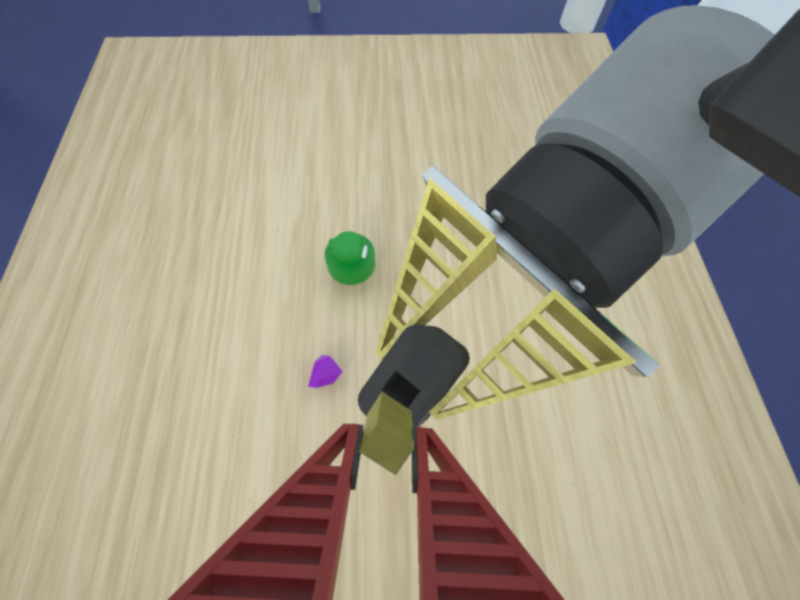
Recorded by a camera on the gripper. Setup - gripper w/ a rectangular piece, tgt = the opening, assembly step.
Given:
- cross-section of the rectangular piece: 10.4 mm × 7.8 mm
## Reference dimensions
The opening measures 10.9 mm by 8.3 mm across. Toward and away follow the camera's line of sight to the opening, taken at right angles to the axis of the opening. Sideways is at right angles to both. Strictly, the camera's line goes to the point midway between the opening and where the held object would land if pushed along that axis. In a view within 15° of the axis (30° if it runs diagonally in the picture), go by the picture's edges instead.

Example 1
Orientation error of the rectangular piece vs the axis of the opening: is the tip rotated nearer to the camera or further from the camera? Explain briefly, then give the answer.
Tip at (389, 412)
20 mm back along its center line: (387, 438)
If it were straight, that would be at (364, 426)
The difference has a component of 14.0 px nearer to the camera
At about 3.73 px/mm, that's 14.0 / 3.73 = 3.8 mm
Its tail end leans asin(3.8 / 20) = 11° that way, so its tip points further from the camera
Final answer: further
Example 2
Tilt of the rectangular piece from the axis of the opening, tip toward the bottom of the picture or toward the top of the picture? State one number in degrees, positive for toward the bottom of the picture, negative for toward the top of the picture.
-15
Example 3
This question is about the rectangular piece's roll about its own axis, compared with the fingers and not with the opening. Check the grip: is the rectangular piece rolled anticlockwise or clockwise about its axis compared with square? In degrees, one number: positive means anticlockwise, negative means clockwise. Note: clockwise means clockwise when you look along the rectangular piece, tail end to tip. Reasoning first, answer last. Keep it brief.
Across its tip, its midline runs from (374, 402) to (404, 421)
Square in the fingers, that would run from (372, 411) to (407, 413)
So it's rolled about 30° clockwise
Final answer: -30
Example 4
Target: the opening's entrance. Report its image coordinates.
(400, 390)
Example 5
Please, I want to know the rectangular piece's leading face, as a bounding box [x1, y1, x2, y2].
[367, 391, 411, 432]
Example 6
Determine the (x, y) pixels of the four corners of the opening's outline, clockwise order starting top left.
(395, 370), (420, 390), (406, 410), (381, 389)
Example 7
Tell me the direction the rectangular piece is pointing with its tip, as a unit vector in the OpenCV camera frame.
[0.00, -0.06, 1.00]
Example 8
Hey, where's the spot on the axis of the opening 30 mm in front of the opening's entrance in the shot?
(368, 404)
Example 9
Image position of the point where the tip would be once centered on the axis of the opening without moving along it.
(384, 397)
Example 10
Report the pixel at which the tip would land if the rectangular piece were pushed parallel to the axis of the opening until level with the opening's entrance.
(405, 403)
